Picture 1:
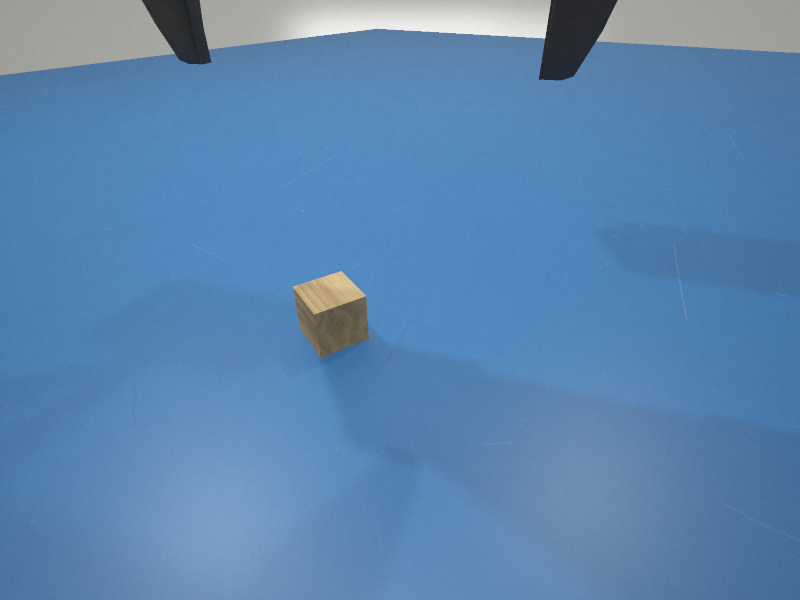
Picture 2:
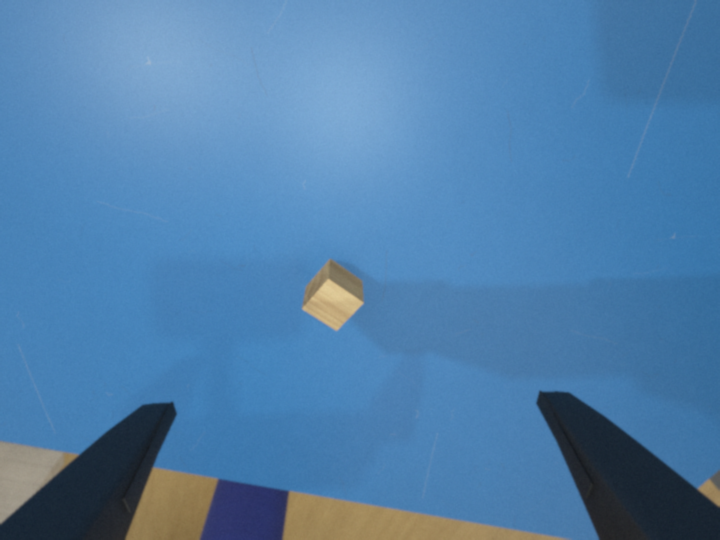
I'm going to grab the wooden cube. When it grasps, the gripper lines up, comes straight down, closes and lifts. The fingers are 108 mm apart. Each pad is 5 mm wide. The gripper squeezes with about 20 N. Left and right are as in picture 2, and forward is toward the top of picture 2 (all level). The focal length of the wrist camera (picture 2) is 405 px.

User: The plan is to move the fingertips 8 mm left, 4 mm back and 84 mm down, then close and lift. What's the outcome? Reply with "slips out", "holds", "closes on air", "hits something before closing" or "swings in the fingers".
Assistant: slips out

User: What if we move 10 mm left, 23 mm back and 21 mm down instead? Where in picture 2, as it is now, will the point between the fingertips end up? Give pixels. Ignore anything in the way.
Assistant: [329, 404]

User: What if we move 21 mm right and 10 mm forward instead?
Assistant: [430, 376]

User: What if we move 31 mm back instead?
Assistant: [357, 468]

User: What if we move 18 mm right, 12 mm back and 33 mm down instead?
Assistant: [401, 359]

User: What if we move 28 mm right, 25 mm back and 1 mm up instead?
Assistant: [443, 460]

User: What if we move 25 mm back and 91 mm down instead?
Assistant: [354, 304]

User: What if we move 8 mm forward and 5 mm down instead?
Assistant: [357, 369]
